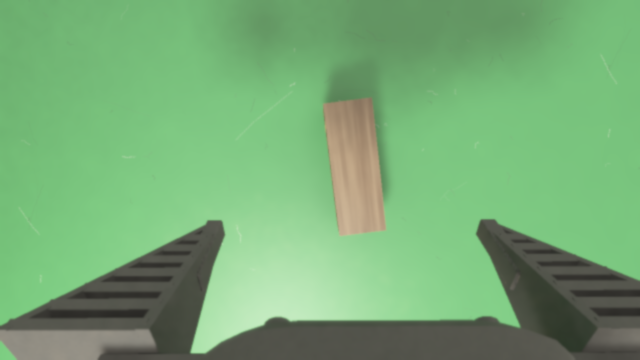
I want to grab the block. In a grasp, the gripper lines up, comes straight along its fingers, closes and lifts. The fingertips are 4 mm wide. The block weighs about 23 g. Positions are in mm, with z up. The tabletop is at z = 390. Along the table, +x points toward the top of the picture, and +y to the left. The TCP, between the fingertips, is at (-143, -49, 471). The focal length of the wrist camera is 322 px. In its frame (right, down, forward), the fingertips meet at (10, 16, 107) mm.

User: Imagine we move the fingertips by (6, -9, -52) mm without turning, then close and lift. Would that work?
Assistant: No
